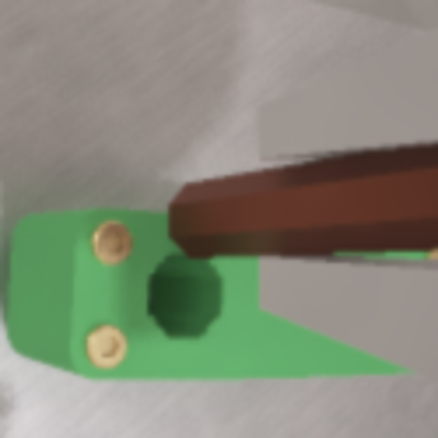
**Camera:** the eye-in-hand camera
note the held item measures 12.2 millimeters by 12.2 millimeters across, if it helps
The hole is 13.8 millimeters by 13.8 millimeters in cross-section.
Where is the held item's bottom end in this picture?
[201, 220]
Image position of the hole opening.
[187, 295]
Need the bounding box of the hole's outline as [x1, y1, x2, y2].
[148, 252, 223, 337]
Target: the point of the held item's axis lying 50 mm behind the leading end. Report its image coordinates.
[416, 198]
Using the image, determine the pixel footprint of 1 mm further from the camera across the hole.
5.4
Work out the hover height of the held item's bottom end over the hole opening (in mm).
2.4 mm
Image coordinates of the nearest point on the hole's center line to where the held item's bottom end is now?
[194, 296]
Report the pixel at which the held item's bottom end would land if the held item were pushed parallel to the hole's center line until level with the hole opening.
[193, 220]
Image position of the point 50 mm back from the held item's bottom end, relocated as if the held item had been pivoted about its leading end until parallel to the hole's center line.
[421, 209]
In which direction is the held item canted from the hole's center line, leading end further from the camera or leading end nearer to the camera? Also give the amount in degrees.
Further, 1°
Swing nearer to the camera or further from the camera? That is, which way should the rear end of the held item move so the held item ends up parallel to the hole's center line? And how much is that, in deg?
Further, 1°
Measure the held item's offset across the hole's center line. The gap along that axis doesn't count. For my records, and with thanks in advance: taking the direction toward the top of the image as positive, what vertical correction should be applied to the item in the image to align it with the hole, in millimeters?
-12.1 mm
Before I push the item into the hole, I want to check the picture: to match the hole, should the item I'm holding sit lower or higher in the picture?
lower
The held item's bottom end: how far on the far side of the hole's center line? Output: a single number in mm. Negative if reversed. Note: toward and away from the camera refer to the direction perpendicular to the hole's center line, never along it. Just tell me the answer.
+0.9
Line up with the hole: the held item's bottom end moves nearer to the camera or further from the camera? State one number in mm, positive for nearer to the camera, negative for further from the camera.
+0.9
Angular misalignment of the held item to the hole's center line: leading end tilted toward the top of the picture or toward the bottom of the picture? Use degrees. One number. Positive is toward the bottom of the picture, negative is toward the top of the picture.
+1
